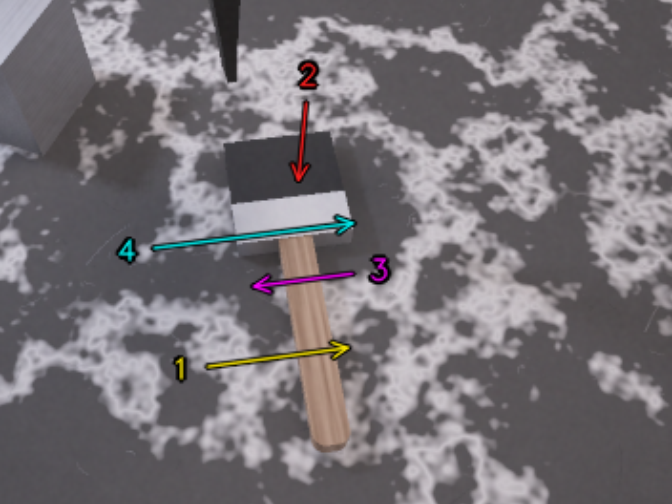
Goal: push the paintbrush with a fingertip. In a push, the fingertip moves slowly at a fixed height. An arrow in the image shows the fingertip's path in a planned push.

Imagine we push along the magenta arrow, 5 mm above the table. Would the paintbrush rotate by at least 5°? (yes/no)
yes
